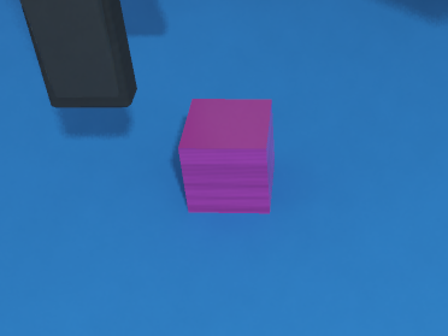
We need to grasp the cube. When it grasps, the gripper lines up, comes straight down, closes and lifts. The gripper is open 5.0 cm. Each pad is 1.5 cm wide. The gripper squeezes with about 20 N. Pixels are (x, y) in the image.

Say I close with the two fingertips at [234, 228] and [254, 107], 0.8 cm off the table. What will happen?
It's held firmly, and lifts cleanly.
